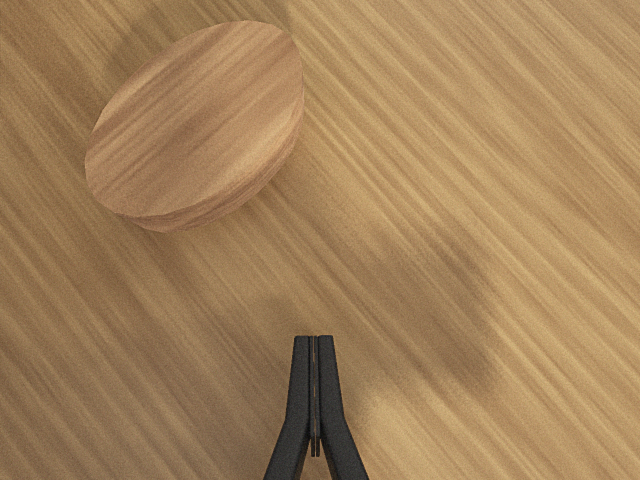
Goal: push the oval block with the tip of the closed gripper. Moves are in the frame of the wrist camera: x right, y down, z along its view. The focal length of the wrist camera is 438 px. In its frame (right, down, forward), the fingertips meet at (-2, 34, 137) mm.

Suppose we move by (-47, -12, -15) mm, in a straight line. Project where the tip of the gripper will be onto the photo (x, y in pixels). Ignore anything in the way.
(144, 317)

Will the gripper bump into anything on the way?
No.

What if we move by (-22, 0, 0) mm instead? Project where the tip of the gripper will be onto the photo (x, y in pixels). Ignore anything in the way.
(242, 348)
